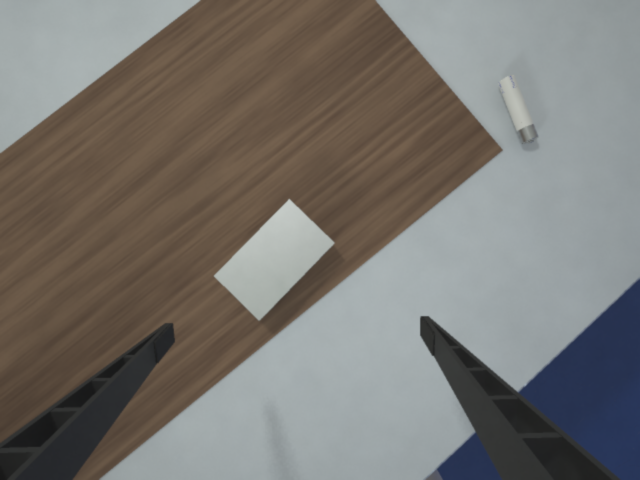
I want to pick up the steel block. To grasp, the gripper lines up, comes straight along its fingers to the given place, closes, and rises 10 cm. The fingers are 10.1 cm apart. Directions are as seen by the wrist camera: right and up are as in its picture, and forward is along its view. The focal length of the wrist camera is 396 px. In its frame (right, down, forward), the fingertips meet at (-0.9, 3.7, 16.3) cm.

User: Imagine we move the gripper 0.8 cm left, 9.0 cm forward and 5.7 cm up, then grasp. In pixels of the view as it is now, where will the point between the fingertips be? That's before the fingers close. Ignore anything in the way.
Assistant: (292, 207)

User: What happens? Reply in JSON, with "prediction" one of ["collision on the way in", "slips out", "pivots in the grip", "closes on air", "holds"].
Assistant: {"prediction": "slips out"}
